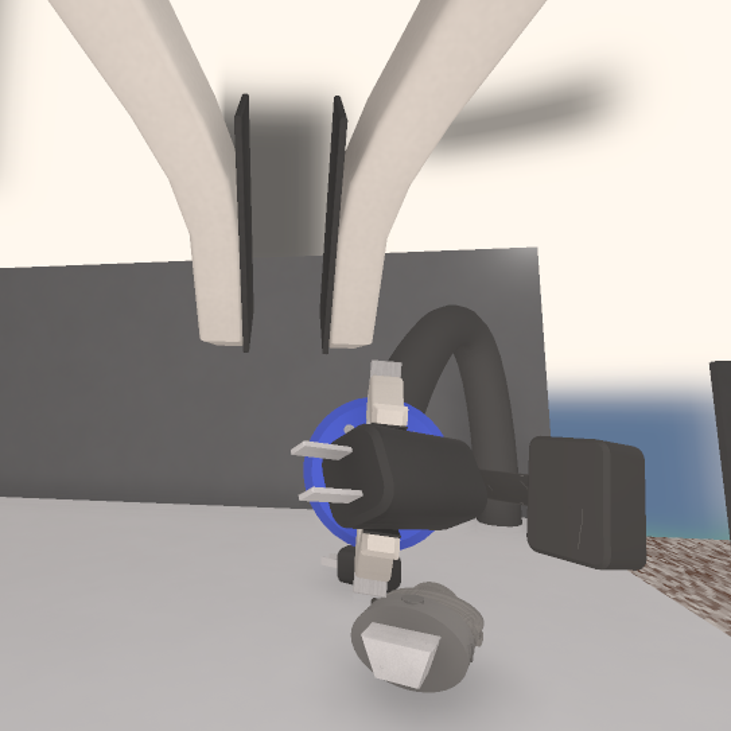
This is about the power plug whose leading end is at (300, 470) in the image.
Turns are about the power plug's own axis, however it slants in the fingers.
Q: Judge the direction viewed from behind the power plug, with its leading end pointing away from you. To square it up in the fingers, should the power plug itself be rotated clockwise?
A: No

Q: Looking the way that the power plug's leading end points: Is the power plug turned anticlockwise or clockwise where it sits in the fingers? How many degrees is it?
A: Clockwise, 26°

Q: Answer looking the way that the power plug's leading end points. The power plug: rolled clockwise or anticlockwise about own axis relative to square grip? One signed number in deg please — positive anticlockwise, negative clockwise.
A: -26
